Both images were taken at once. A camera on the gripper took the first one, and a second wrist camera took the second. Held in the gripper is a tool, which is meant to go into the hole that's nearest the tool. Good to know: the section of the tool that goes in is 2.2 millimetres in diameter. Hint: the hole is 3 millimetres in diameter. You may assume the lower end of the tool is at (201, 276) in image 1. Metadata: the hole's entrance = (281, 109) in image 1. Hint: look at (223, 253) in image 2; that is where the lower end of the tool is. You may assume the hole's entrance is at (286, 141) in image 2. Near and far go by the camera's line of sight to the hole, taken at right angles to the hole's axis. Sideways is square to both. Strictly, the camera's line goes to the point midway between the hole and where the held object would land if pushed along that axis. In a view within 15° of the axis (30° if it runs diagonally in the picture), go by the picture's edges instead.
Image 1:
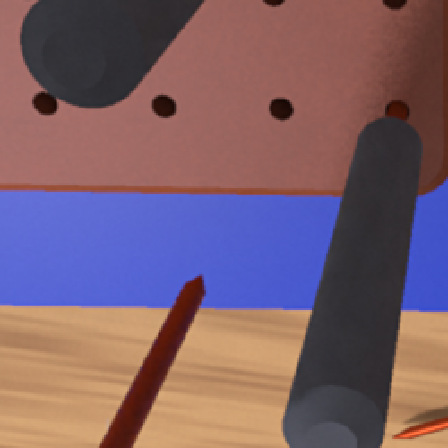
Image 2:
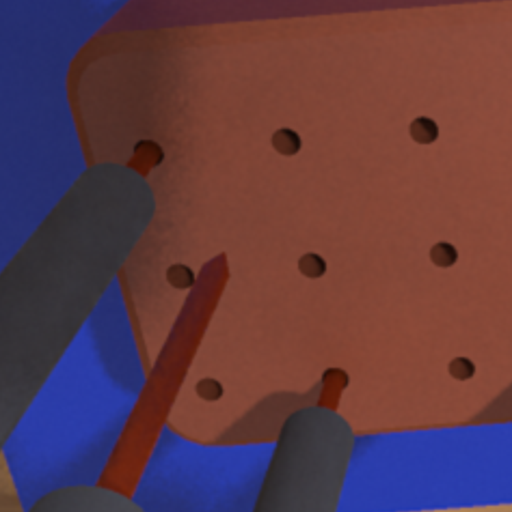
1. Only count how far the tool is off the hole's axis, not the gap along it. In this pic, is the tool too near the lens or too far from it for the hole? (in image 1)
Too far

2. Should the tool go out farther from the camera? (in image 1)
No

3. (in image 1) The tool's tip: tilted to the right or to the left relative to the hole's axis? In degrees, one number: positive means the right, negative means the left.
1

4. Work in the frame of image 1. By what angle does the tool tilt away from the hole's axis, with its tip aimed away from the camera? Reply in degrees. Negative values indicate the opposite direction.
2
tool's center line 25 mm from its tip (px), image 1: (132, 413)
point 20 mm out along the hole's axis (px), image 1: (252, 172)
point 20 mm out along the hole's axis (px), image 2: (245, 221)
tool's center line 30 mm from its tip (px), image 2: (120, 476)
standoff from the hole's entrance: 36.2 mm
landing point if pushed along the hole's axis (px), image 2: (303, 101)
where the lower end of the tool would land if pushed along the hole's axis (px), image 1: (263, 140)

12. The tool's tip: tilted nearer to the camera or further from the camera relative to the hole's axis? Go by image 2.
nearer
